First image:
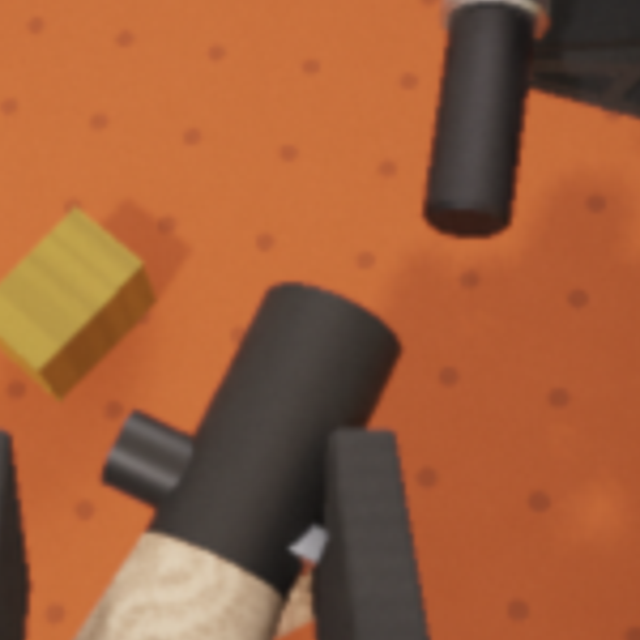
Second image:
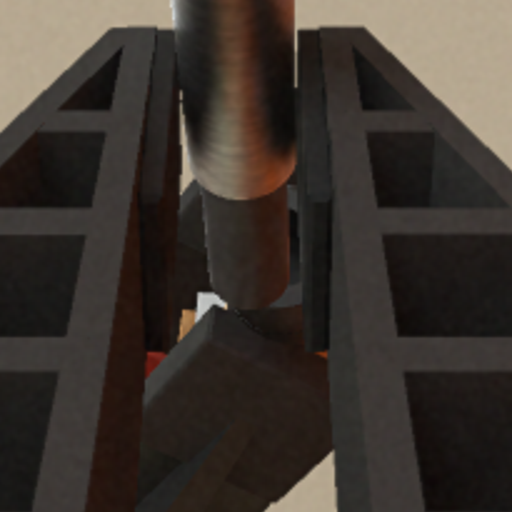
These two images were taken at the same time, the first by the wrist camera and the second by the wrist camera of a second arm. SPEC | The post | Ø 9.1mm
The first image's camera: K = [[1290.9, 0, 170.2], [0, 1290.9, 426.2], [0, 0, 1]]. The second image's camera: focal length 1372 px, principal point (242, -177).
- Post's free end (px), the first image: (465, 224)
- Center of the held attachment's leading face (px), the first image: (334, 321)
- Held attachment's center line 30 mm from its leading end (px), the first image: (206, 586)
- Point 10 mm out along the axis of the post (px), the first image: (453, 318)
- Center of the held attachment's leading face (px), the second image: (281, 246)
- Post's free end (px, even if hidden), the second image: (250, 276)
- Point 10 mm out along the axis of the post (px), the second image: (252, 323)
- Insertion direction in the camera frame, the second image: [-0.04, -0.76, -0.64]
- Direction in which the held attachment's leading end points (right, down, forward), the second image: [-0.03, -0.55, -0.83]
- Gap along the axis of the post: 0.0116 m
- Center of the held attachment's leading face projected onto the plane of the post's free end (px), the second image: (279, 191)
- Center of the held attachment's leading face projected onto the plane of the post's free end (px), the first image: (350, 215)

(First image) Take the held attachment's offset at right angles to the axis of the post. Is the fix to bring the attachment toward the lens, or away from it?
Toward the lens, 0.9 mm.

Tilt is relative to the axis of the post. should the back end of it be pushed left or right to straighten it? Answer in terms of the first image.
right

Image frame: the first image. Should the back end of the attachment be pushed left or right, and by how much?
Right, 16°

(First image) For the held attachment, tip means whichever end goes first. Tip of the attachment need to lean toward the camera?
Yes

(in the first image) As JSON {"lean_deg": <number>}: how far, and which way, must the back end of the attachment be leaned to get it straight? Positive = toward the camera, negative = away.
{"lean_deg": -4}

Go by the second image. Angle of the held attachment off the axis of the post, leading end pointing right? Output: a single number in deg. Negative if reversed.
0
